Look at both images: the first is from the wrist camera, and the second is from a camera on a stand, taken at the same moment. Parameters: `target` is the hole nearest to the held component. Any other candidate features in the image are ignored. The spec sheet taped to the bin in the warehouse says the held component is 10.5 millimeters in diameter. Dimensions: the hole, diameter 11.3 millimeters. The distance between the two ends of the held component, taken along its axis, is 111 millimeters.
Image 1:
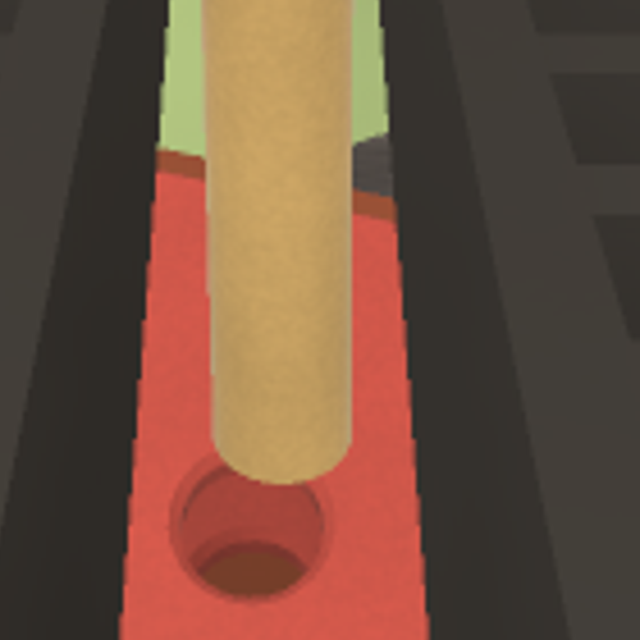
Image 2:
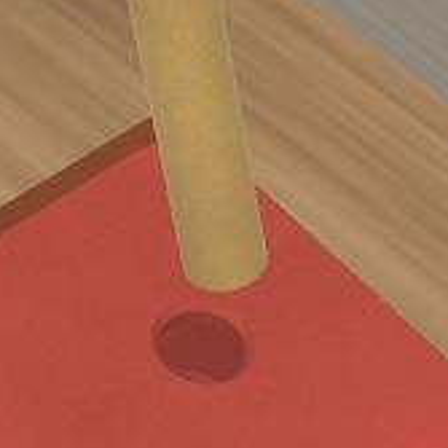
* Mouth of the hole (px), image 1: (251, 521)
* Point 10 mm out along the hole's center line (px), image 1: (251, 463)
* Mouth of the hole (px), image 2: (203, 342)
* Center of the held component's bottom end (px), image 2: (226, 269)
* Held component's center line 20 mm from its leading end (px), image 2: (202, 145)
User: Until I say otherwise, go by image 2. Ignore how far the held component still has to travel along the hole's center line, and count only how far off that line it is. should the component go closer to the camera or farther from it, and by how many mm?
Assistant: closer to the camera, 2.4 mm
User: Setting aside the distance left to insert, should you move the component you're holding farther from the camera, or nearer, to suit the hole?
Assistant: Nearer
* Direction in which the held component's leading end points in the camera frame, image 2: [0.23, 0.74, 0.63]
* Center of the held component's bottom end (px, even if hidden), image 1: (282, 442)
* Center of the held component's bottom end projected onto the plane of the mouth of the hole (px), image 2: (210, 328)
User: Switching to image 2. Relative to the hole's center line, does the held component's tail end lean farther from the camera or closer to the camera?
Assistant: Farther
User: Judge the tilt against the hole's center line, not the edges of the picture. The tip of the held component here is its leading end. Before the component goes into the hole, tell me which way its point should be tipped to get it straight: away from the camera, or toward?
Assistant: Away
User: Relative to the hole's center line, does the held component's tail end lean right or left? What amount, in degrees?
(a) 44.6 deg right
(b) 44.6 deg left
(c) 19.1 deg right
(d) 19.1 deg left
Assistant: d
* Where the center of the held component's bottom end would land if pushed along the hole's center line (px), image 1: (282, 516)
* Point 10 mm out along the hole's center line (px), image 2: (215, 294)
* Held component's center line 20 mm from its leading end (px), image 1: (279, 230)
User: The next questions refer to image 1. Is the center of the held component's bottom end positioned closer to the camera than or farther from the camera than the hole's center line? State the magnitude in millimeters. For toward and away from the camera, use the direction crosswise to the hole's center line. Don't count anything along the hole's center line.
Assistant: 0.4 mm farther
